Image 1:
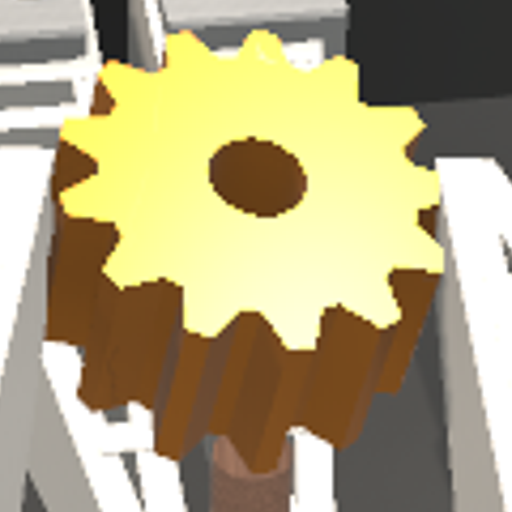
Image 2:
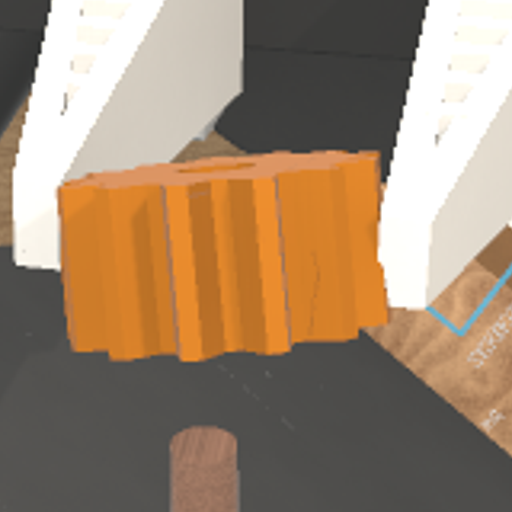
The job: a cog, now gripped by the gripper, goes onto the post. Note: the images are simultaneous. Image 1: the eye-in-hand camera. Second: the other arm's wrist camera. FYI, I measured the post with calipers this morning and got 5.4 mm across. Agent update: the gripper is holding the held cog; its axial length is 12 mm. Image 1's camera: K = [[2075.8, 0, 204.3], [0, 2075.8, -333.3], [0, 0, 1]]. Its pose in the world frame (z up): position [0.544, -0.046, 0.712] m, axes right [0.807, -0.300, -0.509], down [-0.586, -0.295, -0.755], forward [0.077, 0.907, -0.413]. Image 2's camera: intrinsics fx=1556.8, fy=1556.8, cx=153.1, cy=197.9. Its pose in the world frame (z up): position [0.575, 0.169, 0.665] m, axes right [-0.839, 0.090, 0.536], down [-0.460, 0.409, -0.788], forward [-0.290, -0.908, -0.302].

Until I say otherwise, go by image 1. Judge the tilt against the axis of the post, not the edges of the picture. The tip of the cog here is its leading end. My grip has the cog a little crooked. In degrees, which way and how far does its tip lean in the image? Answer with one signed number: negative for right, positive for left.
9°
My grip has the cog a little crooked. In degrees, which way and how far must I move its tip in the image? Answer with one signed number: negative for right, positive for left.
-9°
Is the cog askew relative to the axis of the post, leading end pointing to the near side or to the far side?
Far side
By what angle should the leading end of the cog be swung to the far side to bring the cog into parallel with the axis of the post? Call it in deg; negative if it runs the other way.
-17
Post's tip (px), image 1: (252, 452)
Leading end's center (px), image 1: (224, 300)
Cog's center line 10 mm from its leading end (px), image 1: (251, 200)
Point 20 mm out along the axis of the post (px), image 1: (263, 189)
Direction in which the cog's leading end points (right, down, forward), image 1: [-0.17, 0.80, 0.57]
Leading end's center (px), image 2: (230, 326)
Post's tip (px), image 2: (203, 444)
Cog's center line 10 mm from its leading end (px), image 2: (218, 197)
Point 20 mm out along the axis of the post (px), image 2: (201, 219)
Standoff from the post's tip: 1.13 cm
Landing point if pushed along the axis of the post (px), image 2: (230, 451)
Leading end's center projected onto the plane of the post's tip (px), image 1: (218, 447)
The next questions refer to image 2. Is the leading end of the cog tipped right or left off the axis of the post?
Right
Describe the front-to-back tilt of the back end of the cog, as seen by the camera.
Leaning away from the camera
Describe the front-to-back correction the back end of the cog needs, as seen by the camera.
Leaning toward the camera
